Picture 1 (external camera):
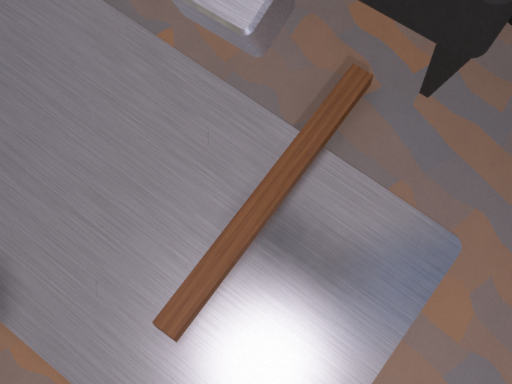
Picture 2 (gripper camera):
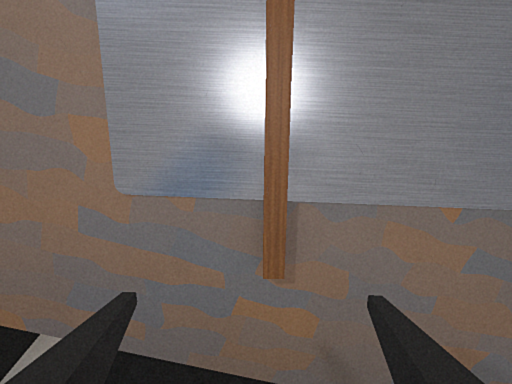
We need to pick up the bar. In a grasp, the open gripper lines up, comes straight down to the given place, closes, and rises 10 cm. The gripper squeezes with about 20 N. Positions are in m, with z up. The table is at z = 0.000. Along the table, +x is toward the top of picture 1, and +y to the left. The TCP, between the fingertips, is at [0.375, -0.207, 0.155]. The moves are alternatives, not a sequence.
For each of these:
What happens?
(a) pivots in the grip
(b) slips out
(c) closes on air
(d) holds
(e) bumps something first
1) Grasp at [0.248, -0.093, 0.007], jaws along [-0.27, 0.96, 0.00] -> b
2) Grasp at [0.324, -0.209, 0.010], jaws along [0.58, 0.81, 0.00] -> e
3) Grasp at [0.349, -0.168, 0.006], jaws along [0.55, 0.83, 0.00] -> d
